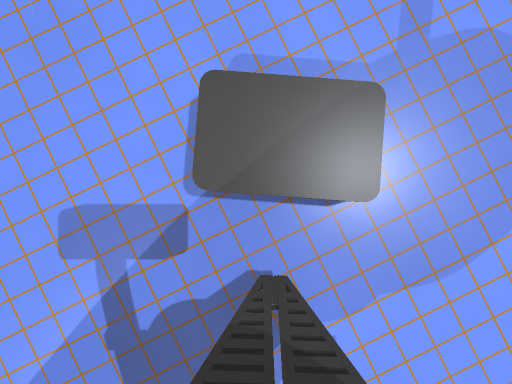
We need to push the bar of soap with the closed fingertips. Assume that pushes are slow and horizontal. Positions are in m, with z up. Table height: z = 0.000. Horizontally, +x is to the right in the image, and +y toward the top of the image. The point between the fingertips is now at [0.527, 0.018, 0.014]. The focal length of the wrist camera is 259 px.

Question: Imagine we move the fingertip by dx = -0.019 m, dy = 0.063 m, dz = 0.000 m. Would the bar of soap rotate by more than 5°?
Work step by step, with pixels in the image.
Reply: The push goes from [273, 277] to [234, 146].
In the image, it goes mostly up.
The center of mass is at [286, 141].
The push's line passes left of the center of mass.
Pushing up, left of the center of mass, turns it clockwise.
Answer: Yes
